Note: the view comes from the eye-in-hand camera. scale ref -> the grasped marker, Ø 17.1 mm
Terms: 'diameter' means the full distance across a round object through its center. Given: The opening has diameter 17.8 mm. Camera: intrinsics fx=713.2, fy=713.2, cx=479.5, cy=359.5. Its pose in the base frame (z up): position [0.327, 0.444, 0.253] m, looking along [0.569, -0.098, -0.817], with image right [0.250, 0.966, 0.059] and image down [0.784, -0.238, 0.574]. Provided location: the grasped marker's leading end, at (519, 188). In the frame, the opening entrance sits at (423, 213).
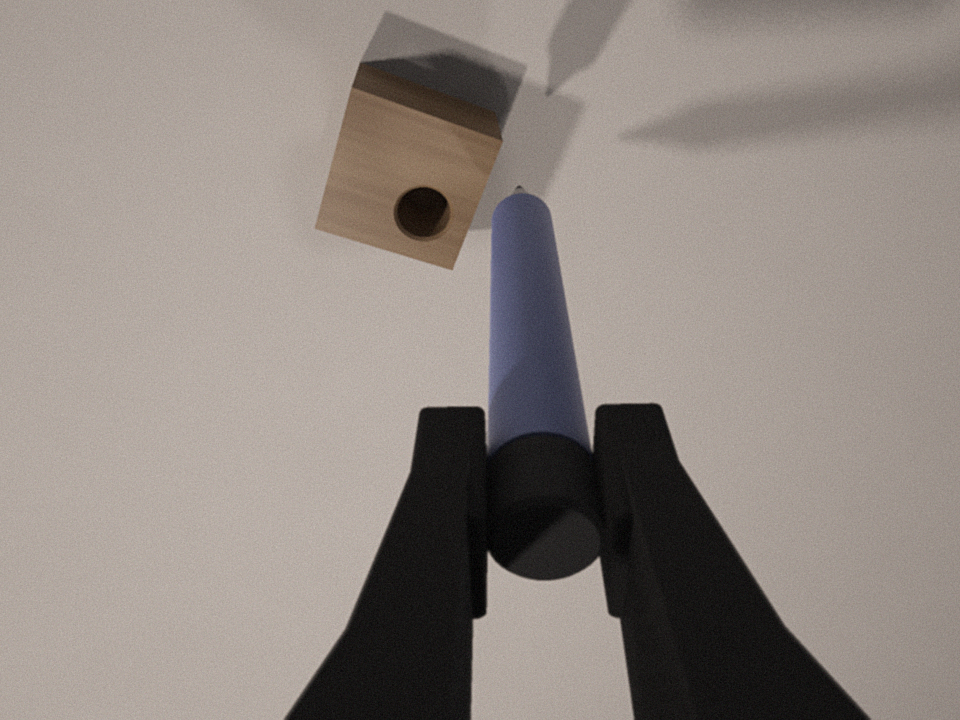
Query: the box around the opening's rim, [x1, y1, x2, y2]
[396, 188, 450, 238]
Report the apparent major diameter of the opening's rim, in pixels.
54 px
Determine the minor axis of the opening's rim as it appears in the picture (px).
50 px
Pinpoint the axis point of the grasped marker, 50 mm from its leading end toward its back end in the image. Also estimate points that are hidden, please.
(524, 254)
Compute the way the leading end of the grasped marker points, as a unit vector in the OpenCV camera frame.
[0.02, -0.54, 0.84]
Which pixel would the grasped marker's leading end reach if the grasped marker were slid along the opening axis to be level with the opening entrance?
(516, 179)
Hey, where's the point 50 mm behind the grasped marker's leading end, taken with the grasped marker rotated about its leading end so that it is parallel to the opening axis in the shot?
(539, 261)
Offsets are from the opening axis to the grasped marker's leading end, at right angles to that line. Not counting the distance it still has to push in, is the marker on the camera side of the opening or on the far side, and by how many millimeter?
On the camera side, 8 mm.
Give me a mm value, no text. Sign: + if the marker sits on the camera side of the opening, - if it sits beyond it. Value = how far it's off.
8
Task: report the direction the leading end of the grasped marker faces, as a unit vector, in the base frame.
[0.06, 0.07, -1.00]
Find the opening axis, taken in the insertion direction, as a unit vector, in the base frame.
[0.00, 0.00, -1.00]
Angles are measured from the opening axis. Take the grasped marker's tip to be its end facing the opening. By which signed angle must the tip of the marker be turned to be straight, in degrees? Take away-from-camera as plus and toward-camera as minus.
-3°
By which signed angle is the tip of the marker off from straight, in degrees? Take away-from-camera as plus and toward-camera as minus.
+3°
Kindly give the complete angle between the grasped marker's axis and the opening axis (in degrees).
5°
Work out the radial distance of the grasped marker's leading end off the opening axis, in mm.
32 mm
